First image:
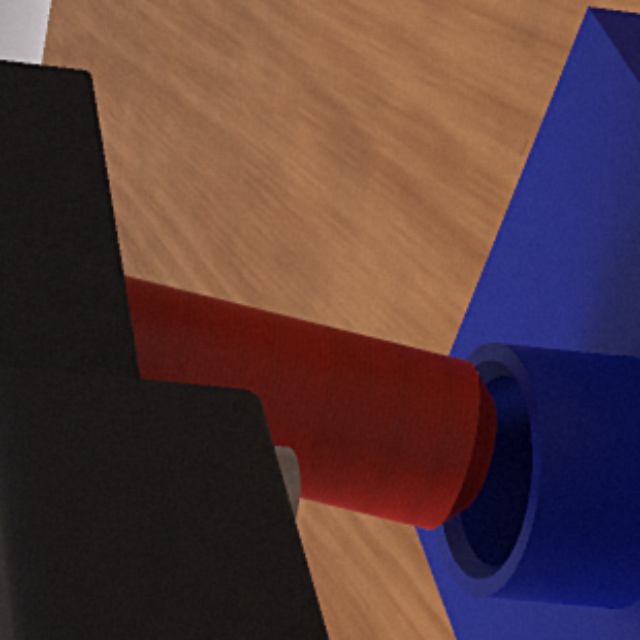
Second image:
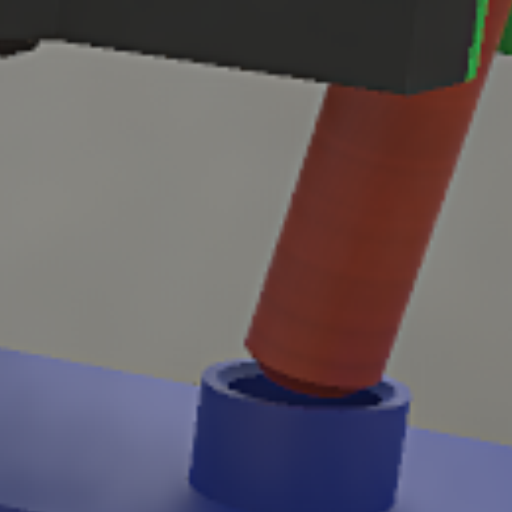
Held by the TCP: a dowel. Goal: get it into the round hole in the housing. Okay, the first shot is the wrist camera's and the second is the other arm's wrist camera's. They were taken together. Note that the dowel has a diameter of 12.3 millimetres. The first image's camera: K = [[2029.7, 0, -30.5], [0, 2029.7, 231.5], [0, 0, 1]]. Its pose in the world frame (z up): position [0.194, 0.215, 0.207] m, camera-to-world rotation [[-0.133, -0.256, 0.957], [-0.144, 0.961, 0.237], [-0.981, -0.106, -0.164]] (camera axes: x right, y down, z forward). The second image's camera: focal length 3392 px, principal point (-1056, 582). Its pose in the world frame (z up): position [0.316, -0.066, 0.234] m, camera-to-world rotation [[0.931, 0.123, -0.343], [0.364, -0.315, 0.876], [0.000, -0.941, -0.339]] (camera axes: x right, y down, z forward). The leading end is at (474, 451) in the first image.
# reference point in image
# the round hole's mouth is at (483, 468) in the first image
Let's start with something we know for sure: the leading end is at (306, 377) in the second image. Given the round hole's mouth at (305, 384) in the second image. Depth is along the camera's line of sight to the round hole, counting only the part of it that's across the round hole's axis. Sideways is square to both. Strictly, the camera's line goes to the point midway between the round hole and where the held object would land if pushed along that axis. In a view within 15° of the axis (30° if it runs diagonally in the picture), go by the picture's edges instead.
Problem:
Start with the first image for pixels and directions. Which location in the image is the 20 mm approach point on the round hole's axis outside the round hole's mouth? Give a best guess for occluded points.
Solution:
(213, 443)

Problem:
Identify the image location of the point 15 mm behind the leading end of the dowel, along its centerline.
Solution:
(270, 401)

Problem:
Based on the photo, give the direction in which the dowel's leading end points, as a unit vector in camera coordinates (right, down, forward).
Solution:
[0.97, 0.24, 0.03]

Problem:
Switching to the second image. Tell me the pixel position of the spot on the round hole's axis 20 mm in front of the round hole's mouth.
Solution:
(335, 171)

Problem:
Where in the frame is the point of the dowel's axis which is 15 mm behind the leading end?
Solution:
(357, 227)

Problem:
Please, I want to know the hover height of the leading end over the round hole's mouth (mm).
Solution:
0.9

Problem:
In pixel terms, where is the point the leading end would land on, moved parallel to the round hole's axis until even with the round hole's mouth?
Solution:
(305, 387)

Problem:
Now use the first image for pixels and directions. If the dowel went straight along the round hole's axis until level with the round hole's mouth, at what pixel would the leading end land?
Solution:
(486, 452)

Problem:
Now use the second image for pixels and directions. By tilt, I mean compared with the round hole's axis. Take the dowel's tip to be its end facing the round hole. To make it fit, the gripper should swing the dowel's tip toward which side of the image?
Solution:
Right

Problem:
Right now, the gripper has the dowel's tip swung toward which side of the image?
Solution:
Left

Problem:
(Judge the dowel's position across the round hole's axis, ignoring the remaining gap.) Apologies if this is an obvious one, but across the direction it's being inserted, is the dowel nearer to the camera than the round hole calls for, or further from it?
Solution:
nearer

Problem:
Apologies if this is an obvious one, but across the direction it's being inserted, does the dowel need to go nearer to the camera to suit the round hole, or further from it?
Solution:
further

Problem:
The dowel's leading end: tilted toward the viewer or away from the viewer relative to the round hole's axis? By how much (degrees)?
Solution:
6° away

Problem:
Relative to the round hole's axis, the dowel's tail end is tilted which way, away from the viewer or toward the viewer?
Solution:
Toward

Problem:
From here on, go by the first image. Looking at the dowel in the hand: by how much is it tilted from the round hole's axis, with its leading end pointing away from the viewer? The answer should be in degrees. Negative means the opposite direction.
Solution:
-7

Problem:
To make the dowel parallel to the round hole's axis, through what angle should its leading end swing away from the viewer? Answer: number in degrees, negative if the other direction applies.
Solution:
7
